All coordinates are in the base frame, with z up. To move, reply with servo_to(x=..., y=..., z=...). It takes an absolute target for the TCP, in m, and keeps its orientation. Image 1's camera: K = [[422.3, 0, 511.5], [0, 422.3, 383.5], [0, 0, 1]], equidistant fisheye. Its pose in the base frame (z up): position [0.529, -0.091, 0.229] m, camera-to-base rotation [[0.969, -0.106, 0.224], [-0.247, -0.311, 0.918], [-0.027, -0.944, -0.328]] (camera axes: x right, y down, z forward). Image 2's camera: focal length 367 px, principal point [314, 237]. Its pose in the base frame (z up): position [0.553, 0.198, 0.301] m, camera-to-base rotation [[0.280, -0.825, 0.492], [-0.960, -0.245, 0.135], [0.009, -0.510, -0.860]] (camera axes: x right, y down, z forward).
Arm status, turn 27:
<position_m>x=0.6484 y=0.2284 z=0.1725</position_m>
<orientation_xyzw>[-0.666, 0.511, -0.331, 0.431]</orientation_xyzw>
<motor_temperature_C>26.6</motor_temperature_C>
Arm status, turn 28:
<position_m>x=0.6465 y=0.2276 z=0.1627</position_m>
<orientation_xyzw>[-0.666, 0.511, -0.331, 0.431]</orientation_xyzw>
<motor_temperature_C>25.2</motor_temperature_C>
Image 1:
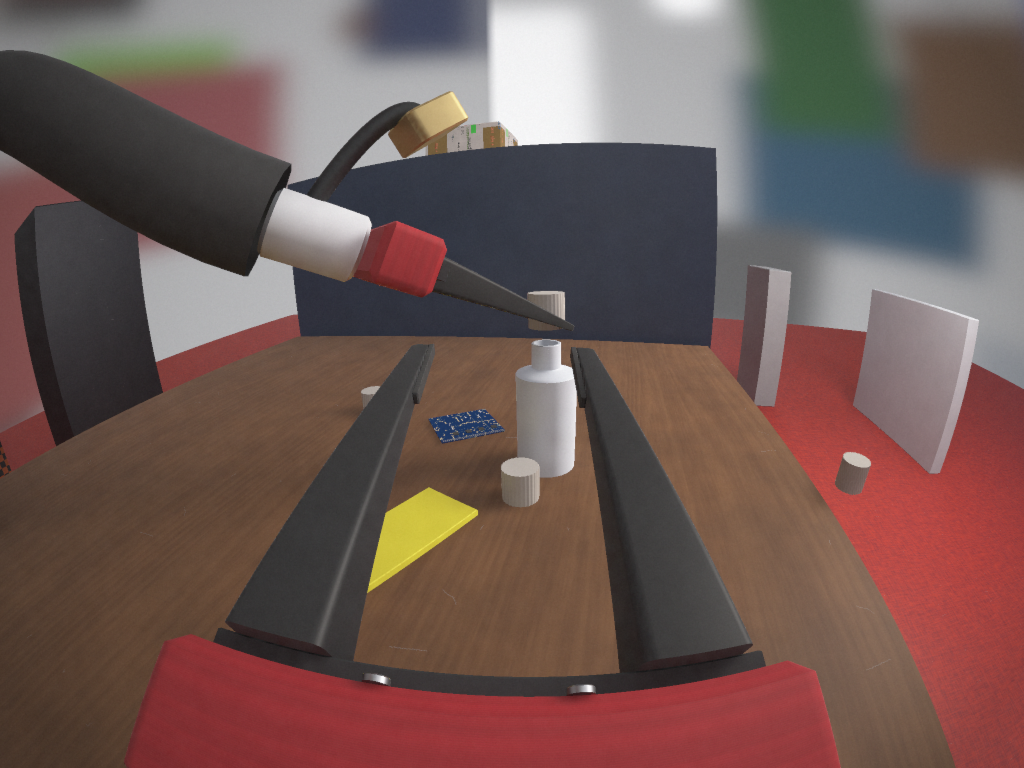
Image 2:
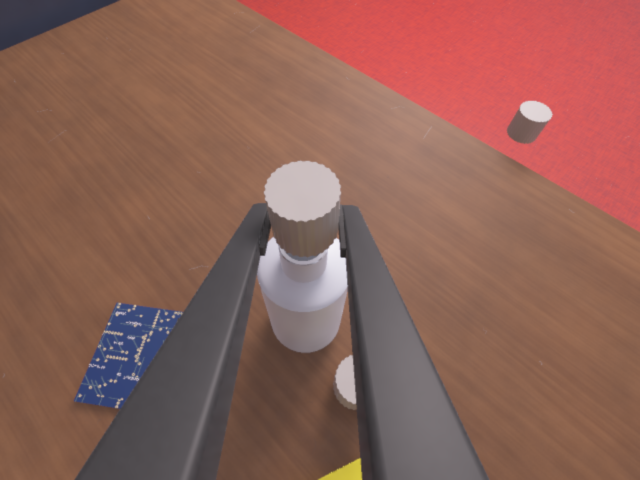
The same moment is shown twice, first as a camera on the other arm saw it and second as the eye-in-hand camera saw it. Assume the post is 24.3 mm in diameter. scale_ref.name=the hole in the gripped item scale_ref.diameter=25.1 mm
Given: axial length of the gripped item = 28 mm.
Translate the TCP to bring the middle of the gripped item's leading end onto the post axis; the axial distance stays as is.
servo_to(x=0.6463, y=0.2287, z=0.1627)

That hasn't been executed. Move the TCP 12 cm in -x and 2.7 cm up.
servo_to(x=0.5265, y=0.2276, z=0.1897)

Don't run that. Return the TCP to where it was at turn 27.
servo_to(x=0.6484, y=0.2284, z=0.1725)
